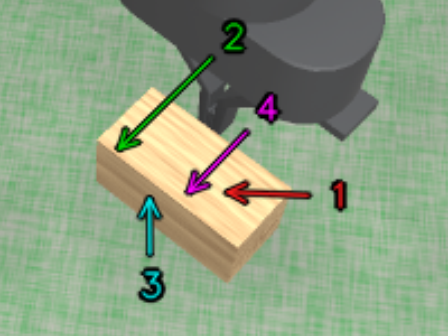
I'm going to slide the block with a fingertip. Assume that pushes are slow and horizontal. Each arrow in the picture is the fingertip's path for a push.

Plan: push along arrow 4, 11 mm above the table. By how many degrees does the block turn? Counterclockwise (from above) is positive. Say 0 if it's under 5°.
0
